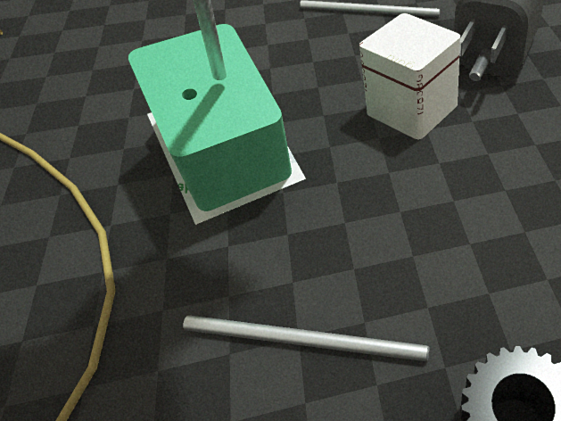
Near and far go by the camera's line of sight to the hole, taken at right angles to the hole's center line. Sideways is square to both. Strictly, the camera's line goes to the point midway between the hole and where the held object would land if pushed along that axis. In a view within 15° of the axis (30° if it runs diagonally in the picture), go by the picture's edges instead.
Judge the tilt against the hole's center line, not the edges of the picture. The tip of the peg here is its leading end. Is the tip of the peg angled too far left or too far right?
Too far left

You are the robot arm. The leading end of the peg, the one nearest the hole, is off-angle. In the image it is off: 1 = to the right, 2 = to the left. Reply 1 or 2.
2

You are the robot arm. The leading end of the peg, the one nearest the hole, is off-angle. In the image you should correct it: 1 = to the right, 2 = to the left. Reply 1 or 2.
1

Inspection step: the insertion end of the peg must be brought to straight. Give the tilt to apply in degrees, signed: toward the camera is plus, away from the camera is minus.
5°

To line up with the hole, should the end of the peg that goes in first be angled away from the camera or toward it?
toward

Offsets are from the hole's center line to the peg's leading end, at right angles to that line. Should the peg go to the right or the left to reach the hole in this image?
The left

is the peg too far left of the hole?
no

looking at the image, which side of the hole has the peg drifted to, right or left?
right

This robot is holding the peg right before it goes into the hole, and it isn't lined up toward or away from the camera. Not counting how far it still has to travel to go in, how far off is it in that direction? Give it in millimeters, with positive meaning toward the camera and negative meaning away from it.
-1 mm

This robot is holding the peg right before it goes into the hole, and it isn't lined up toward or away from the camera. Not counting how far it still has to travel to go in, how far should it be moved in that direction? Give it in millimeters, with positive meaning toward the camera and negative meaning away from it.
+1 mm

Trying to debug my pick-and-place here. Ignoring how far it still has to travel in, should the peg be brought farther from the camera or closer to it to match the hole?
Closer
